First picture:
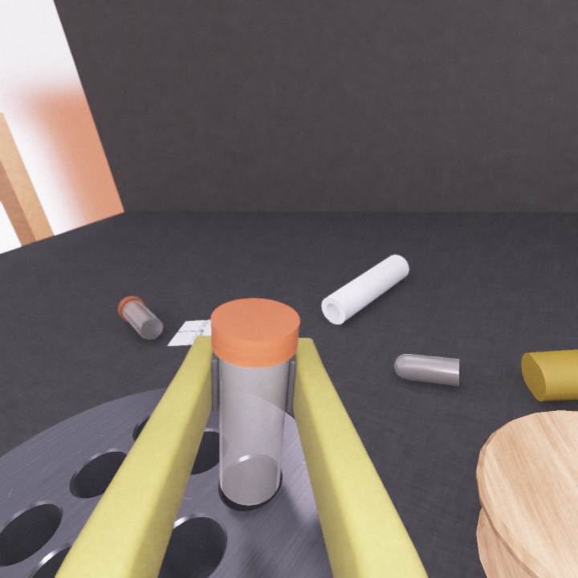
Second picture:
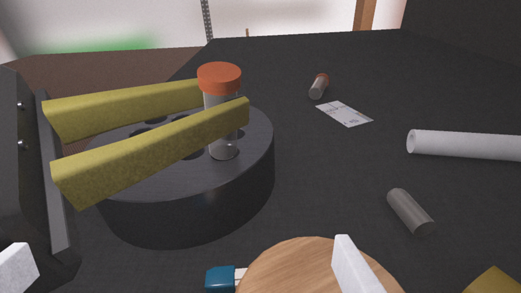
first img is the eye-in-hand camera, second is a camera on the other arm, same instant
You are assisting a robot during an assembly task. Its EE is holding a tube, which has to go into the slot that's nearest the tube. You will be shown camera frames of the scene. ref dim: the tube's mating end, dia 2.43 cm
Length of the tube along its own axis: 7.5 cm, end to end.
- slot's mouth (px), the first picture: (250, 480)
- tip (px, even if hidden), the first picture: (249, 479)
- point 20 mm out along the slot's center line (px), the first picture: (240, 445)
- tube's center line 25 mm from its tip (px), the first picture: (251, 433)
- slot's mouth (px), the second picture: (225, 152)
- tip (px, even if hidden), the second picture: (223, 150)
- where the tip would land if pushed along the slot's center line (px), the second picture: (223, 152)
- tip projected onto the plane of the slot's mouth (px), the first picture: (251, 484)
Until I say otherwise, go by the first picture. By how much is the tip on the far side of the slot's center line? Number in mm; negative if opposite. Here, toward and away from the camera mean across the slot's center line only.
-1.8
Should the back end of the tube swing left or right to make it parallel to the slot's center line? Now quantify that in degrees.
12° left
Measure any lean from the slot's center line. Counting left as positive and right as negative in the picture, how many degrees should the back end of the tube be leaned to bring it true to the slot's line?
12°
